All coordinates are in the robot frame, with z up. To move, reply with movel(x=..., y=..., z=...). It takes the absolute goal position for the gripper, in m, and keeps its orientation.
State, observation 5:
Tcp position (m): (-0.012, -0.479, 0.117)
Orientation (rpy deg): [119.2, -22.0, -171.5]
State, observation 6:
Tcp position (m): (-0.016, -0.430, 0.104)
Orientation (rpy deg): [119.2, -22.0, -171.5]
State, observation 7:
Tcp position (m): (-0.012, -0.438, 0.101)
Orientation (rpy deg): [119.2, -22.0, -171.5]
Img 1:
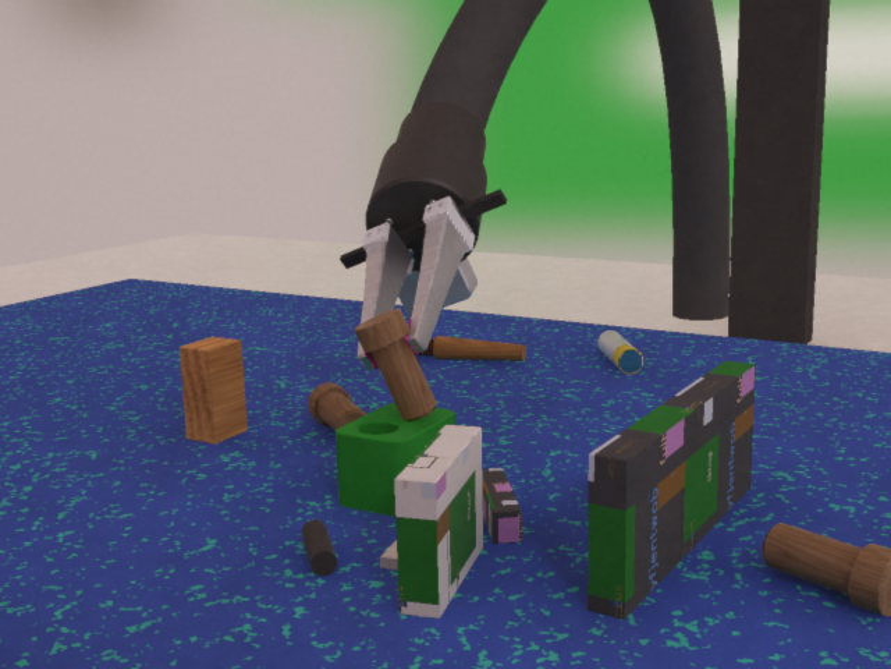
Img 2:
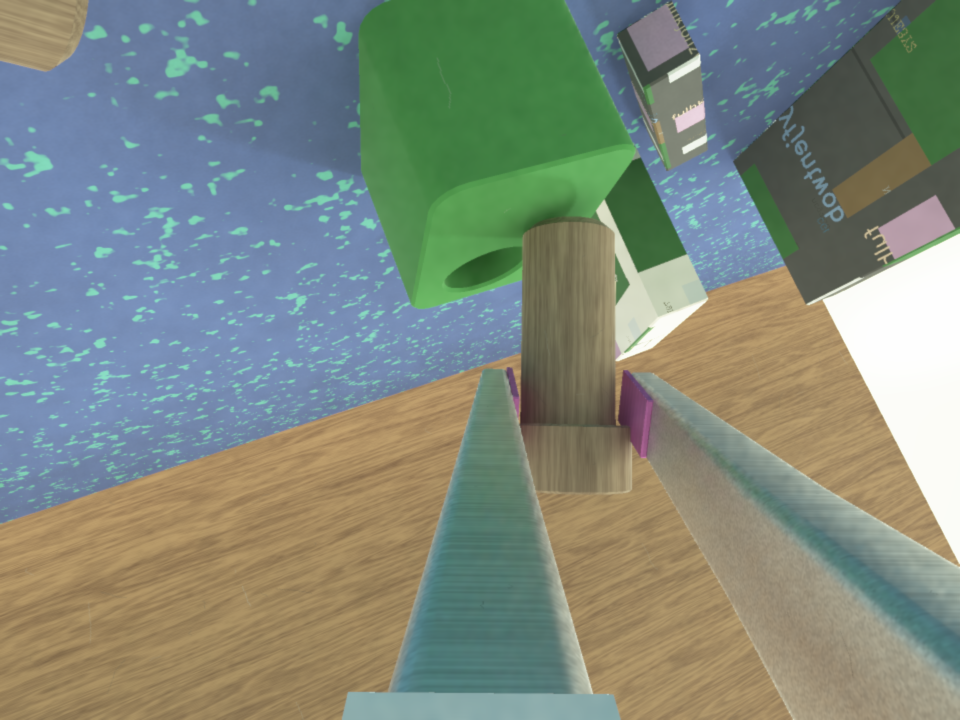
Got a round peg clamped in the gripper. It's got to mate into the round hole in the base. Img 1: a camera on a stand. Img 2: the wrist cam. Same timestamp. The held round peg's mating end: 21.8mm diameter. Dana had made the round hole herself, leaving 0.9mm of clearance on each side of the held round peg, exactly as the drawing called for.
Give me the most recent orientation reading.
[119.2, -22.0, -171.5]
